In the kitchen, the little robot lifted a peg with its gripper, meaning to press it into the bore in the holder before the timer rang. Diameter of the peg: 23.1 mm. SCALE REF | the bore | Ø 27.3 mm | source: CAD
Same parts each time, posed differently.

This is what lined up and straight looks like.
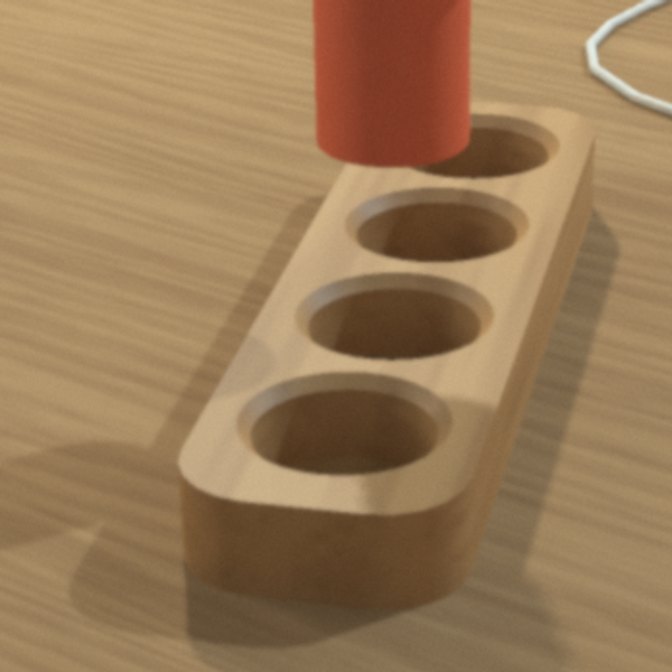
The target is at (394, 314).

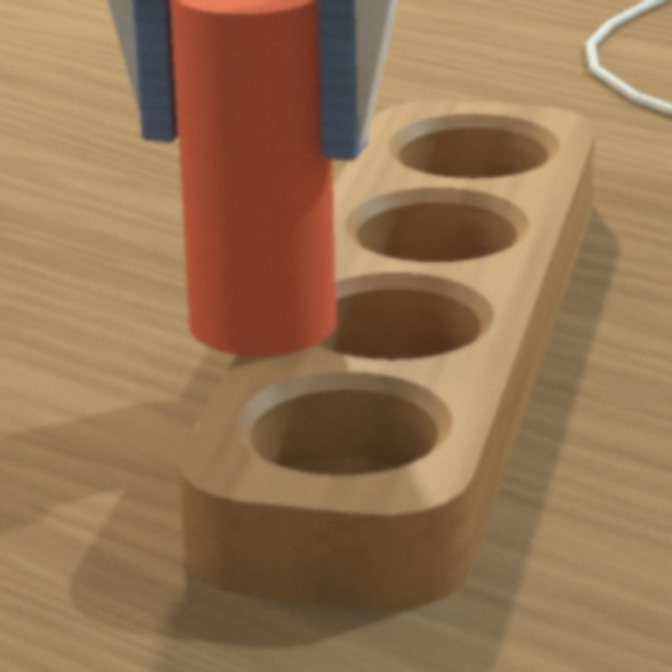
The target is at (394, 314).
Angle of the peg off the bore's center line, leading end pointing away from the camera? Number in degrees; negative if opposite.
0
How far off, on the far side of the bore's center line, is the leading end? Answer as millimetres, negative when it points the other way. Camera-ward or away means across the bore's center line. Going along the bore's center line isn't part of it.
-1.9
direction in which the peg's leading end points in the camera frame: [0.04, 0.87, 0.49]

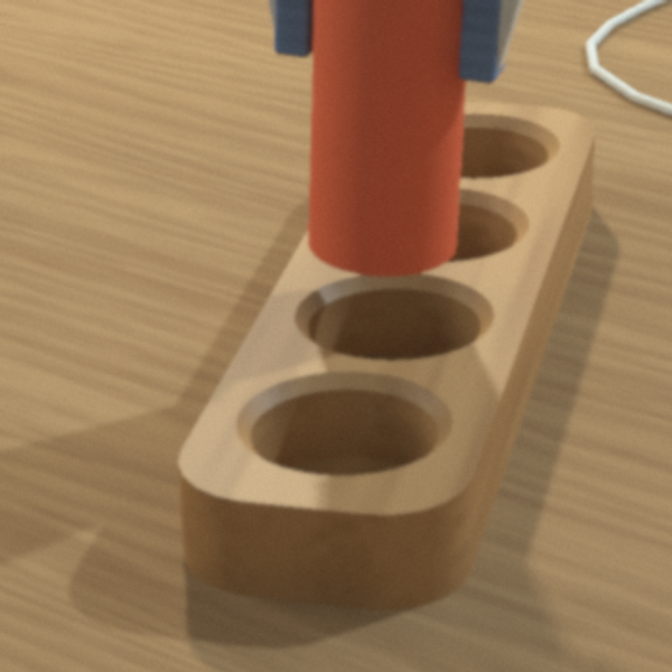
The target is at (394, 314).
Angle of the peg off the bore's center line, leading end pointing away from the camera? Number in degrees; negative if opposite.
1
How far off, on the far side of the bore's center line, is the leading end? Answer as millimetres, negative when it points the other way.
3.5
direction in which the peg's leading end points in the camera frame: [-0.01, 0.86, 0.51]

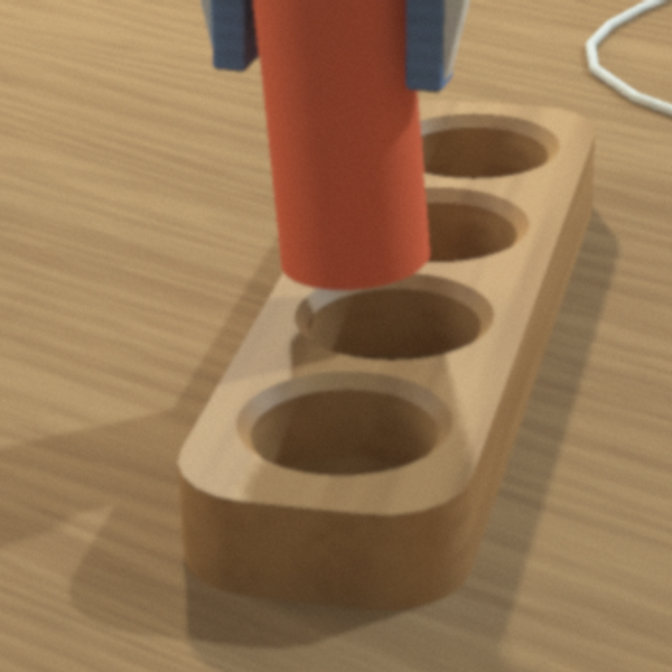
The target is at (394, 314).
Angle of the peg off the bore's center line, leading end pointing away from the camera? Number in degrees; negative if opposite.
-1
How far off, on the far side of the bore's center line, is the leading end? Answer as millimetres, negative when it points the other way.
0.3
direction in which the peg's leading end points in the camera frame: [0.10, 0.88, 0.47]

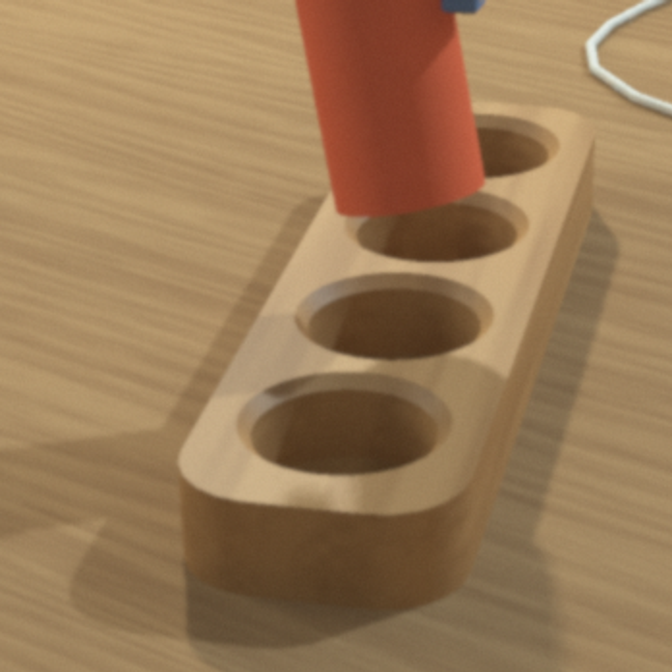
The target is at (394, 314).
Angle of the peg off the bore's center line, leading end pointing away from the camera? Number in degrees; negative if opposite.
-12
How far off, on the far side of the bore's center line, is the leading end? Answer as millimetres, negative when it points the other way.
-0.9
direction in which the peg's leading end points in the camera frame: [0.20, 0.94, 0.29]

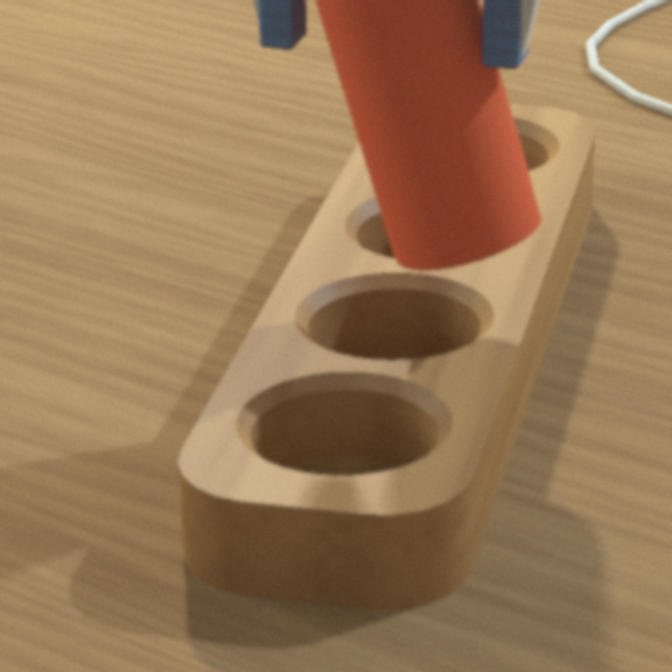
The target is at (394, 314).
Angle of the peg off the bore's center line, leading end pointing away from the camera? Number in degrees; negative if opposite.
-5
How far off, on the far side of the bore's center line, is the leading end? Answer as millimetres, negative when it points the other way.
-2.5
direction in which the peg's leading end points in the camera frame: [0.30, 0.87, 0.38]

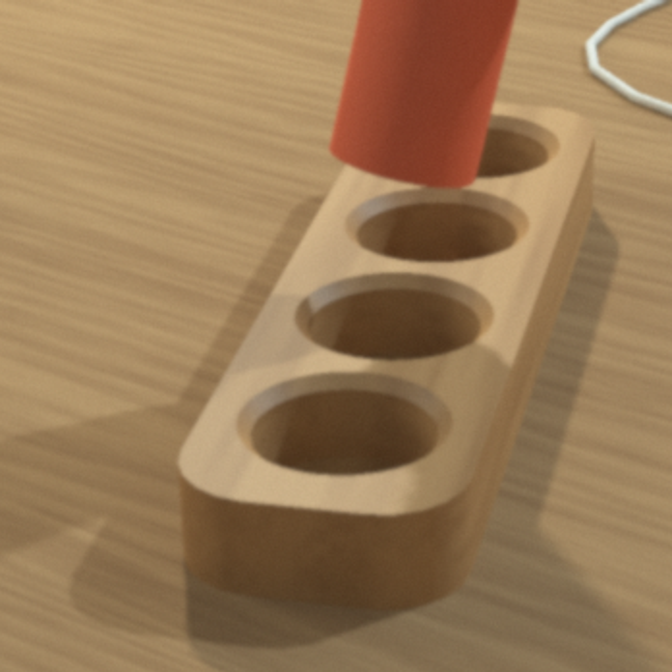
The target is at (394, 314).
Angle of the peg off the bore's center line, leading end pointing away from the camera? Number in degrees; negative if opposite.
-9
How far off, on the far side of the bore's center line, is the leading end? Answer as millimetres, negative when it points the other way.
6.9
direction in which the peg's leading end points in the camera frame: [-0.20, 0.91, 0.36]

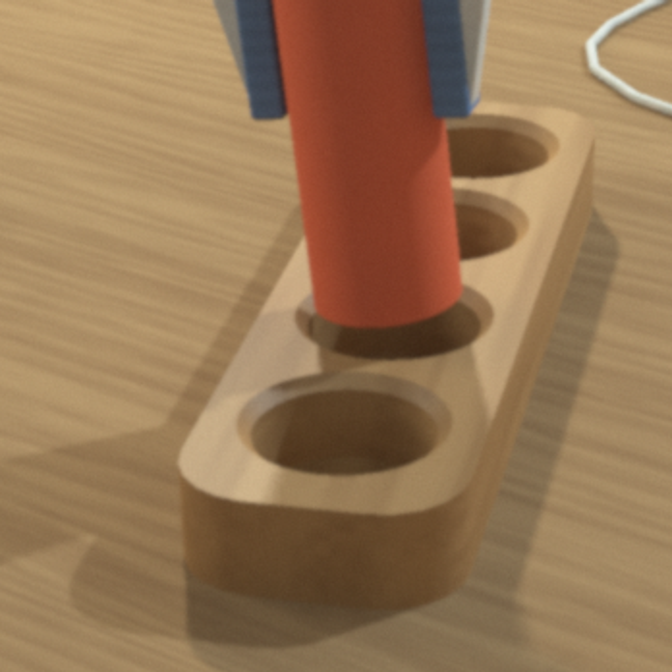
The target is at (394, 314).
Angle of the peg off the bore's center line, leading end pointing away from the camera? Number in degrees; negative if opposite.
-2
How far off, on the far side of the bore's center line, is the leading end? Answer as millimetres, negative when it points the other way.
-2.7
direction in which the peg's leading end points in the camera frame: [0.13, 0.88, 0.45]
